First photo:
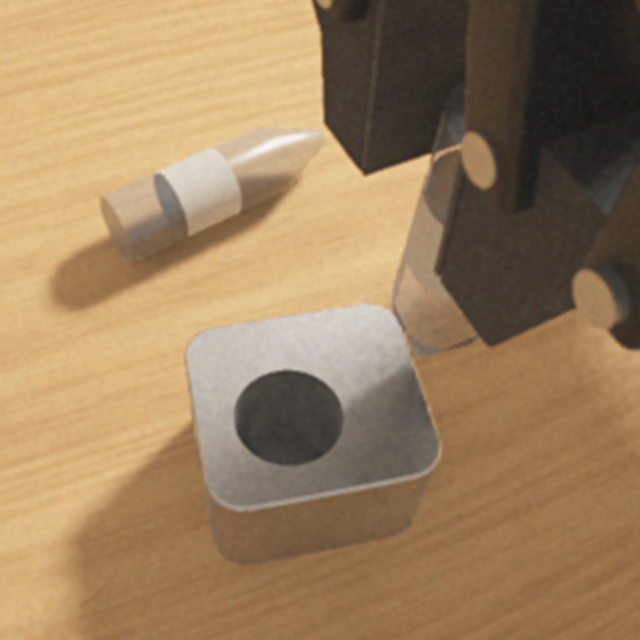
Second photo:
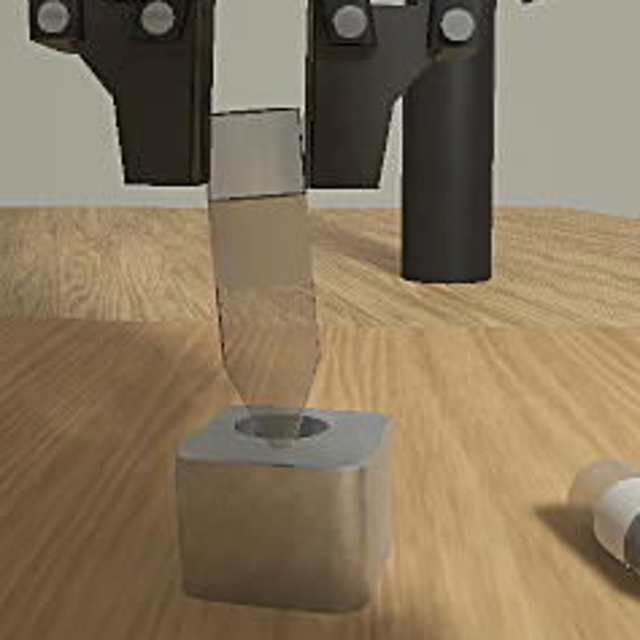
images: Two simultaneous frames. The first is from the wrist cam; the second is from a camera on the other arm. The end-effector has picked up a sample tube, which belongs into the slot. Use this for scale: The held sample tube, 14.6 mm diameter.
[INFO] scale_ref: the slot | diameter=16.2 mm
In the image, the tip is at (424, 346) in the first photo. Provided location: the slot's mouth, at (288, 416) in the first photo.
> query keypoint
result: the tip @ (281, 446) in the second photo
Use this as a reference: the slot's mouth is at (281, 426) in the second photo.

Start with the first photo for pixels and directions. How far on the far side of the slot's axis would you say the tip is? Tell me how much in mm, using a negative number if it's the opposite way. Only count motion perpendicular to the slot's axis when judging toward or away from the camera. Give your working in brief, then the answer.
The first photo: tip at (424, 346), slot at (288, 416)
The second photo: tip at (281, 446), slot at (281, 426)
Let g be the gap along the axis, d the offset away from the first photo's camera, and s the offset to the right in the first photo
s ≈ 17.9 mm
In the first photo it looks 11.7 mm out along the axis: 0.48 g + 0.87 d - 0.13 s = 11.7
In the second photo it looks -3.0 mm out along the axis: 0.96 g - 0.17 d - 0.21 s = -3.0
Solving: g = 3.3 mm, d = 14.3 mm
So: 14.3

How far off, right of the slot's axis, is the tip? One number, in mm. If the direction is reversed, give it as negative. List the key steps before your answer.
Tip at (424, 346), slot at (288, 416)
Gap along the axis ≈ 3.3 mm
Pushed straight in, it lands at (420, 358)
Its miss has a component of 119.0 px right
Scale that way ≈ 6.65 px/mm
Offset = 119.0 / 6.65 = 17.9 mm
So: 17.9
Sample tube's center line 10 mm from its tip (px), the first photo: (437, 313)
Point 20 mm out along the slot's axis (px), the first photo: (293, 341)
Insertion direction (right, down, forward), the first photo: [-0.03, 0.64, 0.77]
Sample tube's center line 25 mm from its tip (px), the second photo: (264, 282)
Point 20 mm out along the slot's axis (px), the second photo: (280, 311)
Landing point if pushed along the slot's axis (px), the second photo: (281, 466)

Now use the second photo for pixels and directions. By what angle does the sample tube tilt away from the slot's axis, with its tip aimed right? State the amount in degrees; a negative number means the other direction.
5

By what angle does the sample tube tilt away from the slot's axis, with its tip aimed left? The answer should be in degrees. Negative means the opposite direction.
-5
